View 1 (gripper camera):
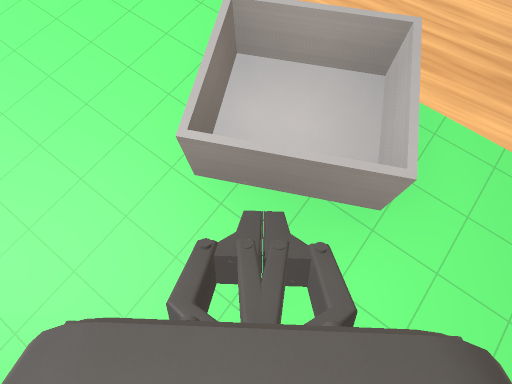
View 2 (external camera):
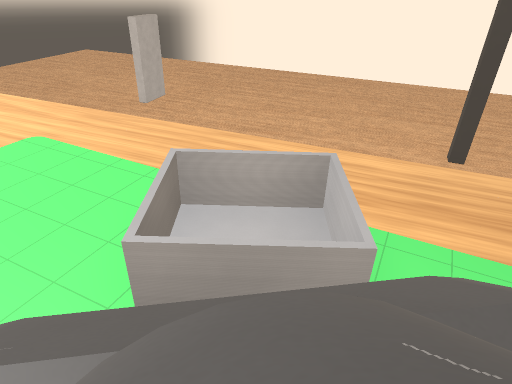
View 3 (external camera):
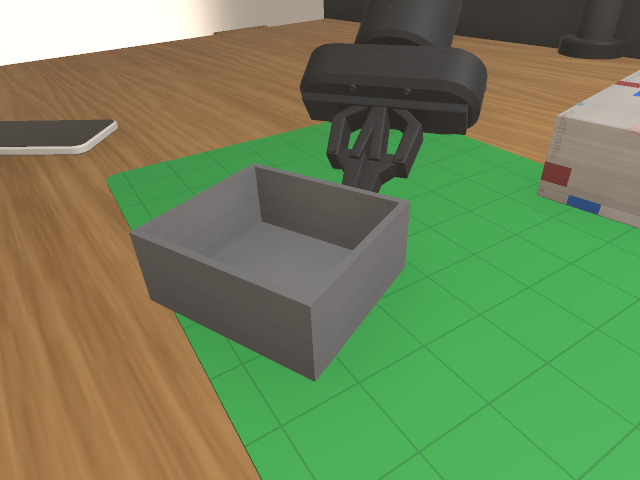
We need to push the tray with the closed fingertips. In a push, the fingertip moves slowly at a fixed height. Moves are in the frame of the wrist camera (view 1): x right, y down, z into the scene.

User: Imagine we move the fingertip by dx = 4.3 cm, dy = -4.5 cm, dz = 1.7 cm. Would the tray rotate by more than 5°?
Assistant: Yes

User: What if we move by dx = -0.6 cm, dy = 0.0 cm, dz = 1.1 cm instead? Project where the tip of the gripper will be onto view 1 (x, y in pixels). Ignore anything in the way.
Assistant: (249, 221)

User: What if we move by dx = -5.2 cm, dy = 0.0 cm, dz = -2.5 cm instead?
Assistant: (124, 231)

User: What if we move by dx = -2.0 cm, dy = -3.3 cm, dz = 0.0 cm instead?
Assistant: (219, 151)

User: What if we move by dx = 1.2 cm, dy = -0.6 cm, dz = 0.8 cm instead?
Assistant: (289, 210)

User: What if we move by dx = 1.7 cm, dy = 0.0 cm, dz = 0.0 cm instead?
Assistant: (300, 224)
